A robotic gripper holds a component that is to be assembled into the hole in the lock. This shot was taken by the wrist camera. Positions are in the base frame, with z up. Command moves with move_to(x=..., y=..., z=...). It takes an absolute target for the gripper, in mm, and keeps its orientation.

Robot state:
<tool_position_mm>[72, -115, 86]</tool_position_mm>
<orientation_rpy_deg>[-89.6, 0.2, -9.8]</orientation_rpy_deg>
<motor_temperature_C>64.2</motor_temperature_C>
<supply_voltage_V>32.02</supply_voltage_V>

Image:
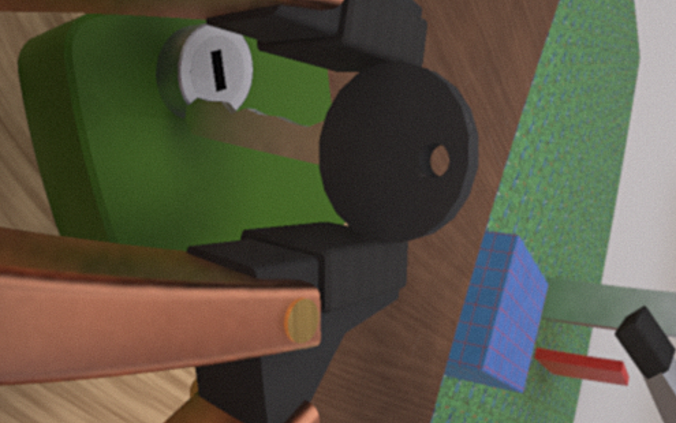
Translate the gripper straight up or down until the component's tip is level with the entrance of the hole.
move_to(x=72, y=-115, z=86)

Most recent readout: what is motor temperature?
64.2 C

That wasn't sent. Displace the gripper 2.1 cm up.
move_to(x=72, y=-115, z=107)
